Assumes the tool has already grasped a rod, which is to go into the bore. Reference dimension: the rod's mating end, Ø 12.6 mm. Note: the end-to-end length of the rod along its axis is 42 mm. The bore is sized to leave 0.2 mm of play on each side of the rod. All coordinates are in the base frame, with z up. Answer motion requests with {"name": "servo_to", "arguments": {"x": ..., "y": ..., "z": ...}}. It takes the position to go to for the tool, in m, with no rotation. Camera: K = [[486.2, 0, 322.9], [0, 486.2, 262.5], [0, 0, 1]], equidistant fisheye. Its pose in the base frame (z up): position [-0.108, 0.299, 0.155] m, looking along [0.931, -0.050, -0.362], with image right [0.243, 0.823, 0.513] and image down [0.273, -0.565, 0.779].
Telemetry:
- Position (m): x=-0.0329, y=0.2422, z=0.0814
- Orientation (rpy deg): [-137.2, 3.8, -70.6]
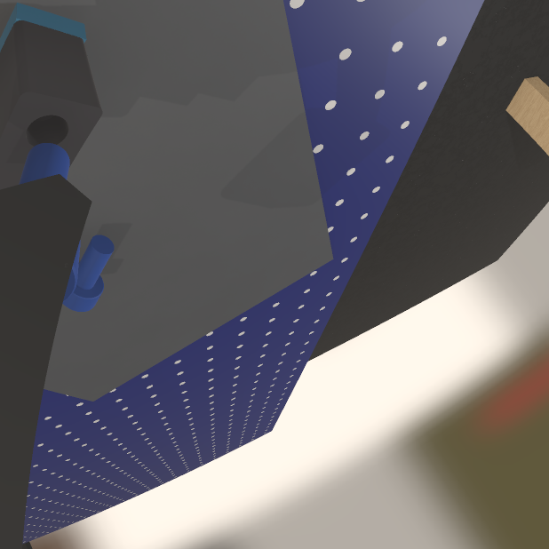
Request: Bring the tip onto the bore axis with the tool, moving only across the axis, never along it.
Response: {"name": "servo_to", "arguments": {"x": -0.0336, "y": 0.2443, "z": 0.0816}}

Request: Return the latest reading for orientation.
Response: [-137.2, 3.8, -70.6]
